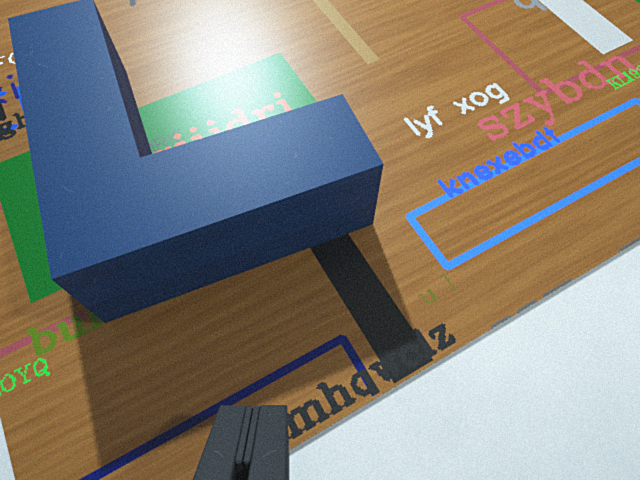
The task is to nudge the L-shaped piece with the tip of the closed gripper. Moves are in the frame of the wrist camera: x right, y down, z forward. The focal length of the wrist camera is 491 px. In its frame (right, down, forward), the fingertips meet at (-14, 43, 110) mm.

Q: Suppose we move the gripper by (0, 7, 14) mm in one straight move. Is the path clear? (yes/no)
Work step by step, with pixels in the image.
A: Path of the gripper's tip: (255, 433) to (263, 440)
Height above the table: 12 mm to -3 mm
After 7 mm, a finger hits the table at (289, 461).
Answer: no
